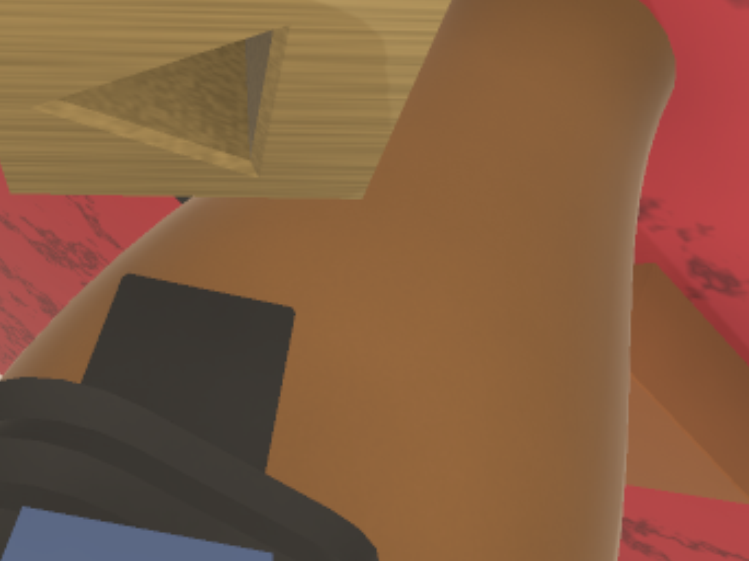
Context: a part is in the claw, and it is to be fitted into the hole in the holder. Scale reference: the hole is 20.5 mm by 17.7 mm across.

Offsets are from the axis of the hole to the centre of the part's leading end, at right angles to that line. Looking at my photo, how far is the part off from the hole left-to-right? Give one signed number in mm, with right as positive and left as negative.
+1.4 mm
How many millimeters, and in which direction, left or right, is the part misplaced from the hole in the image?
1.4 mm, right
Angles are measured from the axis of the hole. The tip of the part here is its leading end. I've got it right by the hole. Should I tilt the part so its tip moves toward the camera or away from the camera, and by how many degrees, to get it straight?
Tip toward the camera, 17°
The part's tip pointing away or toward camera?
away
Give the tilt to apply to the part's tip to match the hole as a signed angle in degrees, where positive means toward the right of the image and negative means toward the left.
-14°
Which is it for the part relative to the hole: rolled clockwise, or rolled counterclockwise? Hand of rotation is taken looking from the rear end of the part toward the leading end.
clockwise
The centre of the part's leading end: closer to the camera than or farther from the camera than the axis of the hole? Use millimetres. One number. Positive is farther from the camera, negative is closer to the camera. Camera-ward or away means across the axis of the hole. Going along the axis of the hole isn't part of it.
30.2
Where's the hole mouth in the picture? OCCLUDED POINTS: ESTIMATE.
(192, 110)
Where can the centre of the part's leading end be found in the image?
(207, 318)
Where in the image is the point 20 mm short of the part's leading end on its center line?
(159, 489)
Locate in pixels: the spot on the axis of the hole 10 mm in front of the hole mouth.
(191, 216)
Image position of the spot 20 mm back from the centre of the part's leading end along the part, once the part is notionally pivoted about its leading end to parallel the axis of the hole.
(209, 513)
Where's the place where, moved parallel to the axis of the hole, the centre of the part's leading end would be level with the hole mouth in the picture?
(207, 251)
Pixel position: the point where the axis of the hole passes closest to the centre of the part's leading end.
(192, 194)
